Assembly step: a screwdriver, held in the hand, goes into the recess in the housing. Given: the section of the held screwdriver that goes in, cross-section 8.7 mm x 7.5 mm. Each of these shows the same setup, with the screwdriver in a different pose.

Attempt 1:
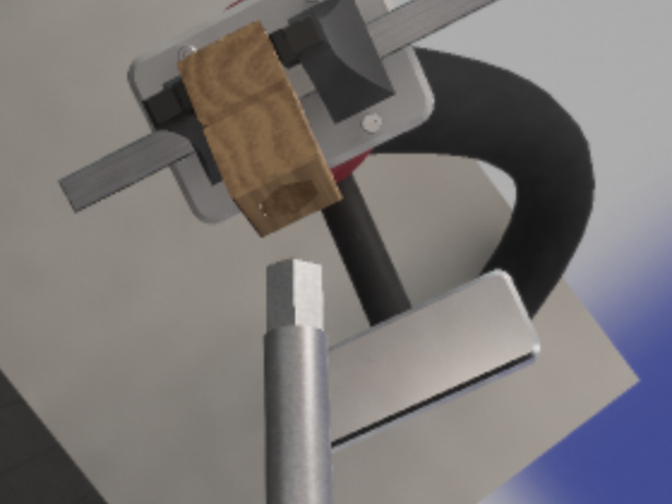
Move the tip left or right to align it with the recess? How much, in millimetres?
Right, 3.1 mm
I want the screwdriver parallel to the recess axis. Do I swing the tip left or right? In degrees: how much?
Left, 19°
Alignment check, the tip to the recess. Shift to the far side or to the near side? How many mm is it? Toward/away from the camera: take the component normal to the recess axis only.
Near side, 2.7 mm
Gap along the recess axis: 8.6 mm

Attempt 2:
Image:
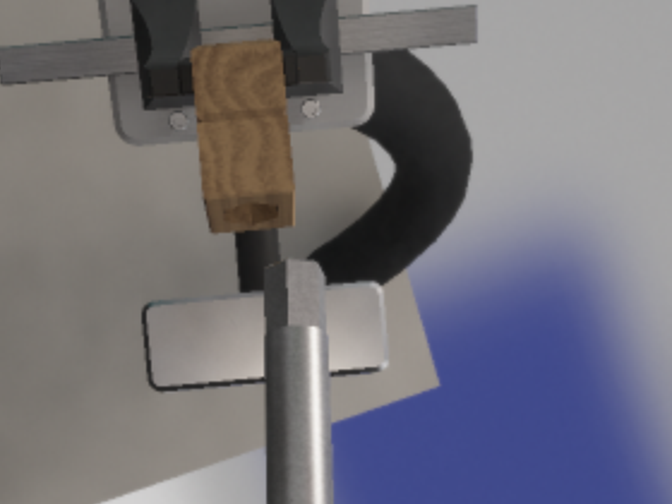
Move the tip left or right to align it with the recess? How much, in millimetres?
Left, 5.3 mm
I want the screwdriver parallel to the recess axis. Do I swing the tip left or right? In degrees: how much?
Left, 4°
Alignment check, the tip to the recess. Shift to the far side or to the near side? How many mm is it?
Far side, 7.9 mm
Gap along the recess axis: 11.6 mm

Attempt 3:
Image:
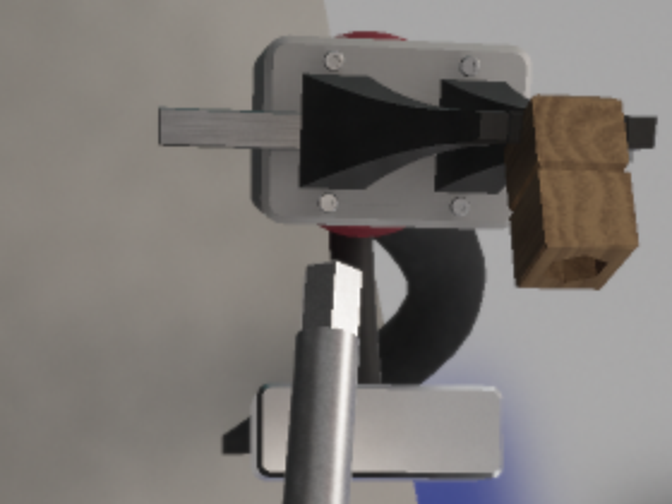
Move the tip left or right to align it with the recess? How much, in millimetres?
Right, 33.1 mm
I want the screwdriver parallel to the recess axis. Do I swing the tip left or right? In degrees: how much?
Left, 5°
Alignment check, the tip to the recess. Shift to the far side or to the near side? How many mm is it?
Far side, 7.2 mm
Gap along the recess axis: 0.5 mm

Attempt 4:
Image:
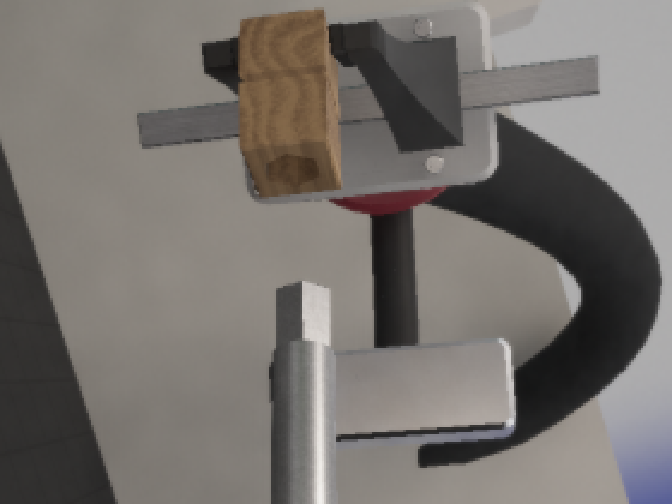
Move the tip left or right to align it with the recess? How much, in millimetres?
Left, 1.3 mm
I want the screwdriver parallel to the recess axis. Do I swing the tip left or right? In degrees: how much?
Left, 1°
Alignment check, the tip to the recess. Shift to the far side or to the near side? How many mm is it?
Far side, 0.2 mm
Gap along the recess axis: 20.6 mm

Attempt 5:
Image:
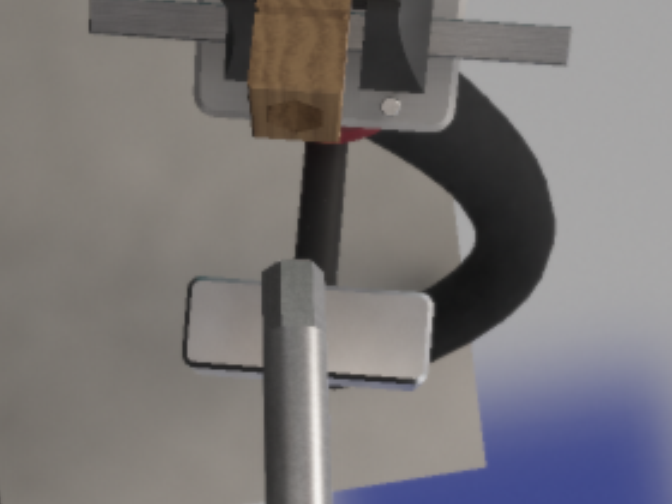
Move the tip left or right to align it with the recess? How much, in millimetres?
Left, 1.7 mm
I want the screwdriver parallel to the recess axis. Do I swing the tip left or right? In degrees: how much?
Right, 6°
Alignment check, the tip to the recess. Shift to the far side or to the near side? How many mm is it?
Near side, 0.5 mm
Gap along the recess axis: 22.9 mm

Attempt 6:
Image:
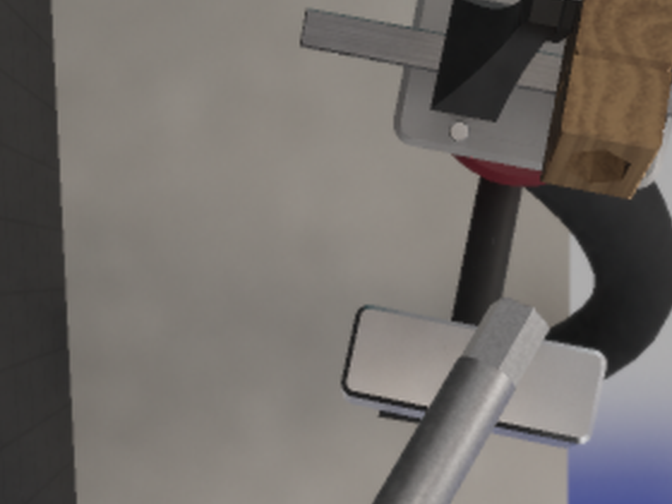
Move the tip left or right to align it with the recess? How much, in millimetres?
Right, 6.4 mm
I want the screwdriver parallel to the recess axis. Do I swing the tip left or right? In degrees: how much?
Left, 18°
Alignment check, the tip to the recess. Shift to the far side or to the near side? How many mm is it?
Near side, 3.4 mm
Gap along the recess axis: 21.1 mm

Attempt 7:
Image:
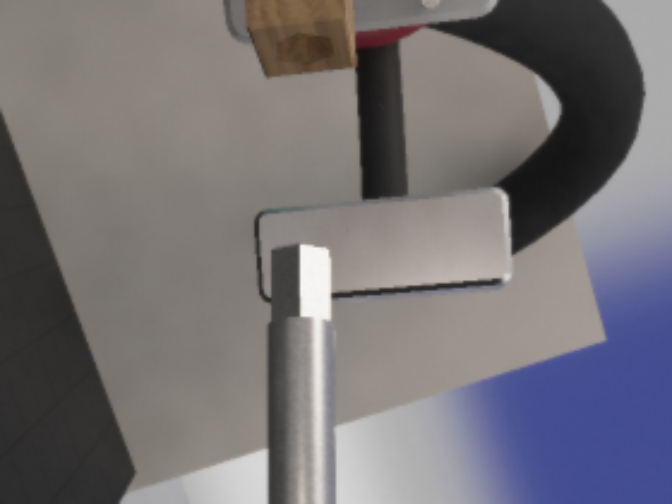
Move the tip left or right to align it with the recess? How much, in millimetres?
Right, 1.7 mm
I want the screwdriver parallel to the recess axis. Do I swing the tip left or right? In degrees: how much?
Left, 2°
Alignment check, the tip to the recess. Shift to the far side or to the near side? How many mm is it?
Near side, 0.7 mm
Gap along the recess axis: 28.0 mm

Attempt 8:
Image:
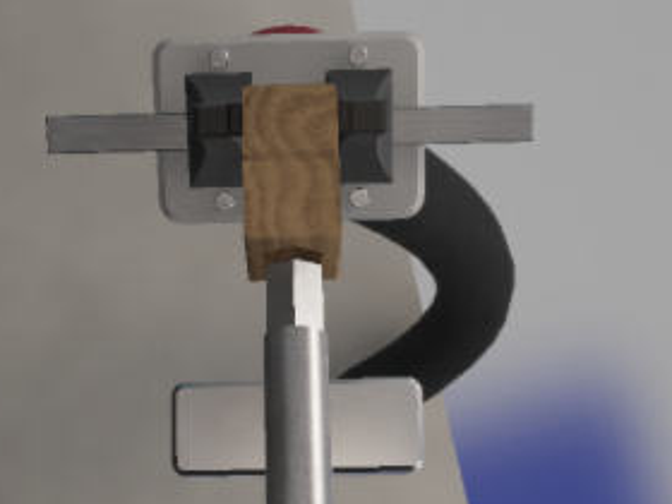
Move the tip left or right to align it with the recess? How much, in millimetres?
0.0 mm
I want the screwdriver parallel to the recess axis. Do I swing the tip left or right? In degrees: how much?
0°
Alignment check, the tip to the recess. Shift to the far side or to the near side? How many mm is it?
0.0 mm
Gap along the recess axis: 1.4 mm
